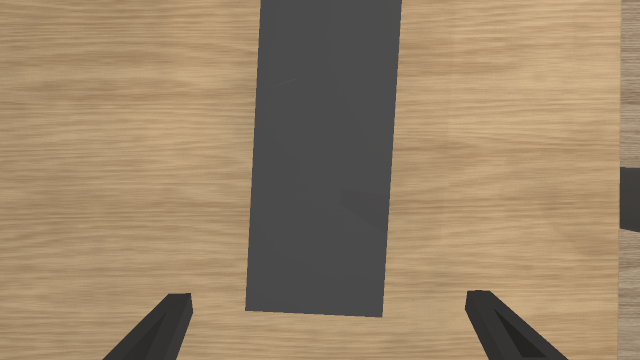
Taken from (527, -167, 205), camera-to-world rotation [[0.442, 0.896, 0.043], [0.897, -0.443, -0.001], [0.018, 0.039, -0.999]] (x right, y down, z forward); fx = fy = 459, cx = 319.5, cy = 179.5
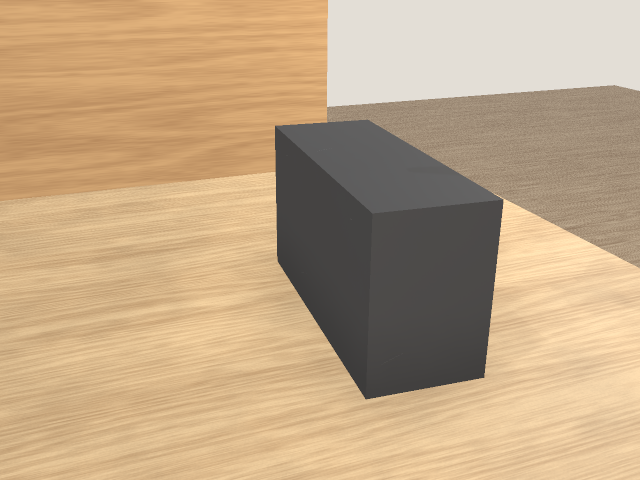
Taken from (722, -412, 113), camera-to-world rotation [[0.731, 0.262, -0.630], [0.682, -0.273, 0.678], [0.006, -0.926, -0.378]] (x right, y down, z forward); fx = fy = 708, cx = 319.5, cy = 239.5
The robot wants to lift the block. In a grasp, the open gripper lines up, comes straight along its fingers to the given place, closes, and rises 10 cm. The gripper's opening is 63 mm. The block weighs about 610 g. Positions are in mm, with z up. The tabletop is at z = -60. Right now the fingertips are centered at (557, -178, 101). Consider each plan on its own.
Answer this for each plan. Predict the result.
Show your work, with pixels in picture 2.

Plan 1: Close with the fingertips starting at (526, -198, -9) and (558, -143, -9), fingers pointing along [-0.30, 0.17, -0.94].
Open fingertips: (325, 245) and (453, 231)
Their height above the table: 51 mm
Way in: clear.
The fingers overlap it by 34 mm from their tips.
Width at the pads: 55 mm
Once gripped, the pads press on it head-on.
Weight: about 610 g
Center of mass: (367, 236)
The pads can hold that.
Answer: It's held firmly, and lifts cleanly.

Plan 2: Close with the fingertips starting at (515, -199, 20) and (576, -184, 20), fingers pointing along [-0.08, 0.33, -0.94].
Open fingertips: (304, 179) and (440, 203)
Their height above the table: 80 mm
Way in: a finger hits the block at (437, 200).
Answer: A finger hits the block on the way in.
